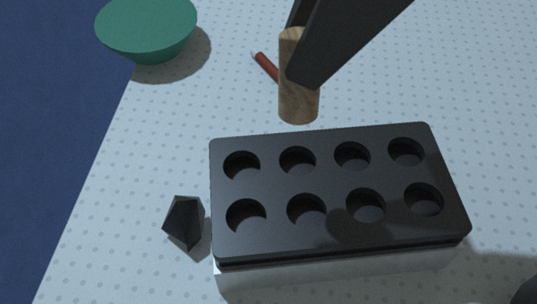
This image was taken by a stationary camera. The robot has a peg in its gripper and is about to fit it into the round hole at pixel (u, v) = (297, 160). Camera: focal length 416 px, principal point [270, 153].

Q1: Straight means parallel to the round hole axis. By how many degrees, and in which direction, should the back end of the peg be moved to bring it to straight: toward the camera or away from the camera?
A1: 11°, toward the camera

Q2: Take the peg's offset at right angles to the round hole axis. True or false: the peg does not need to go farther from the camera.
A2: False

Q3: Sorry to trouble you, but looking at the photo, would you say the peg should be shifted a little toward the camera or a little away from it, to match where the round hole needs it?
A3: away

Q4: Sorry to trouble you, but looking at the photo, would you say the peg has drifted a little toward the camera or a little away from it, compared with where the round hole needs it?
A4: toward

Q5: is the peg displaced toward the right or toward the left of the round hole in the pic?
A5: toward the left
